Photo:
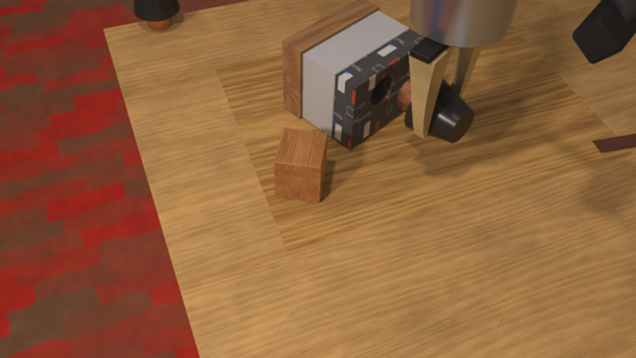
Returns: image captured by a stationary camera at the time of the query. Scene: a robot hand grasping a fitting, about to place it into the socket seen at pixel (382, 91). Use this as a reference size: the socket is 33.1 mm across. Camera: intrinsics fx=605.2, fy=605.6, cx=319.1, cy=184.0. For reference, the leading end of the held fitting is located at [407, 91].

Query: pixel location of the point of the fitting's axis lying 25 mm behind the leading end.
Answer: [426, 104]
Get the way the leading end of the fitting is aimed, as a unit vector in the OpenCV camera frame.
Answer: [-0.69, -0.56, 0.46]
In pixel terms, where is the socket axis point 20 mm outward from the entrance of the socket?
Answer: [397, 100]
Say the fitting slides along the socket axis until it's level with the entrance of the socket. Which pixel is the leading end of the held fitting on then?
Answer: [384, 77]
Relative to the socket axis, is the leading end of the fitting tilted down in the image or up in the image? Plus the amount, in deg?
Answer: up, 1°
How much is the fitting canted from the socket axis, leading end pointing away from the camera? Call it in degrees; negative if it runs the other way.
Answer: +1
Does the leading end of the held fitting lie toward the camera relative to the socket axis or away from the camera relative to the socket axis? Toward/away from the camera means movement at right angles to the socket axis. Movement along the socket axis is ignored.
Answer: toward
